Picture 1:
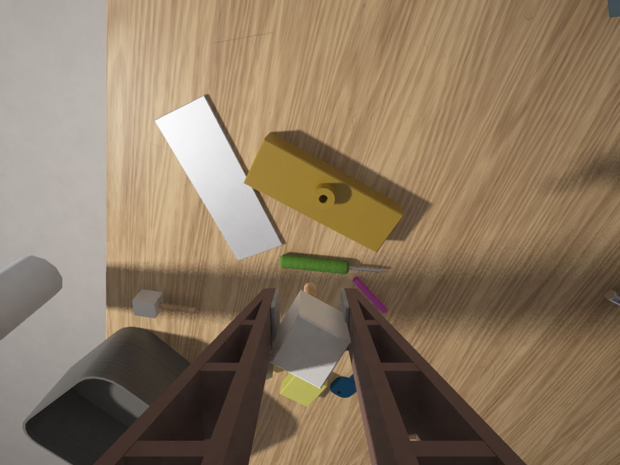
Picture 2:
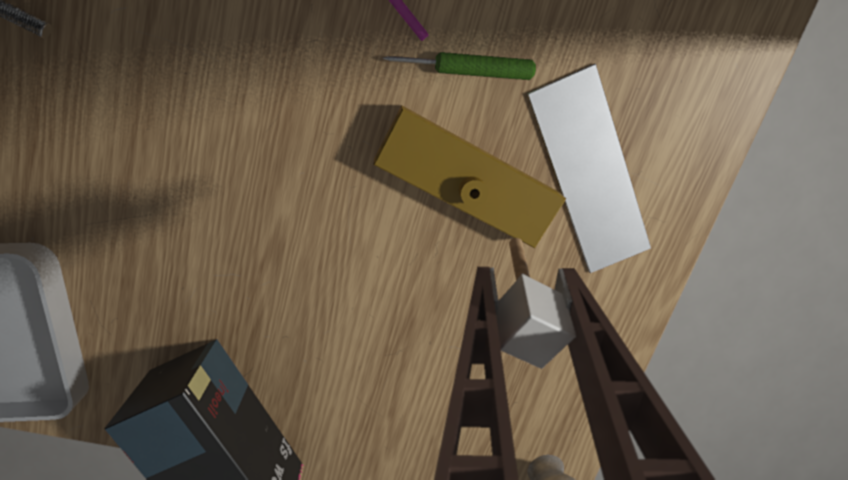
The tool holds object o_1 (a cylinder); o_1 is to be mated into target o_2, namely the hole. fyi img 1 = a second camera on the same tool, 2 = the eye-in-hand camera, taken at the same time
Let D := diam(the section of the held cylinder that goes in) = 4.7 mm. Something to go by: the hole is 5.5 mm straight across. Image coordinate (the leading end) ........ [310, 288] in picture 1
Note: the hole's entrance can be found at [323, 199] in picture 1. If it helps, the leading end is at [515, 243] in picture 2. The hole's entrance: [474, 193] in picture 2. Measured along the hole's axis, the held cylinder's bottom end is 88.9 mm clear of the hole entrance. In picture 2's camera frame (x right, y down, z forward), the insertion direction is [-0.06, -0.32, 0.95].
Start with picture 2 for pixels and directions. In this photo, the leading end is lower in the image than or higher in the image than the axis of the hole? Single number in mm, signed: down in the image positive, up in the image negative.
-3
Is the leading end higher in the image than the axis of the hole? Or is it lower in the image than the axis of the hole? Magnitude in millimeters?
3 mm higher
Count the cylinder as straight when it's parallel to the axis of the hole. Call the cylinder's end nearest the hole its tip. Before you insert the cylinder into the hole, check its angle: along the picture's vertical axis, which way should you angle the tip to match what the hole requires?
Down
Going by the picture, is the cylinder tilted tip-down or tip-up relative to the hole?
tip-up
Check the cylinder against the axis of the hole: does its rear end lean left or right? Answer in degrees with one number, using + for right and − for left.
-5
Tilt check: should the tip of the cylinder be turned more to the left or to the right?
left
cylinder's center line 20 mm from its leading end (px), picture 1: [310, 308]
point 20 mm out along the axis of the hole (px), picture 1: [321, 211]
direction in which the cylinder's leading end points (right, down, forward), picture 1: [0.00, -0.19, 0.98]
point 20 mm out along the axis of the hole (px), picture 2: [481, 203]
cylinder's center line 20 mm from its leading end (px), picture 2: [522, 278]
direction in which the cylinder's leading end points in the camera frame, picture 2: [0.02, -0.57, 0.82]
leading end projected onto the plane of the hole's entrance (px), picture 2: [476, 187]
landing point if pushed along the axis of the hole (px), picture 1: [321, 204]
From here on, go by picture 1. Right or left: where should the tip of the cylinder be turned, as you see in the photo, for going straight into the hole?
right
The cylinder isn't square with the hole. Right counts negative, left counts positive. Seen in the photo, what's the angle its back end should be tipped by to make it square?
3°
